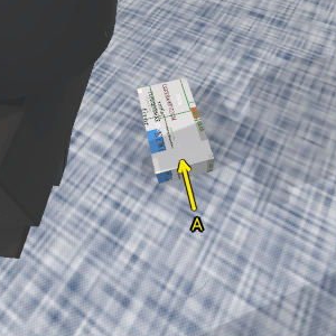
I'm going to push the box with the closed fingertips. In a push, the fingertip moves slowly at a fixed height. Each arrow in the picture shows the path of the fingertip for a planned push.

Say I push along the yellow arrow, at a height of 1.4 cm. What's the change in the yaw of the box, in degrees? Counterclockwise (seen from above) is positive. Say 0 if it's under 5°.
0
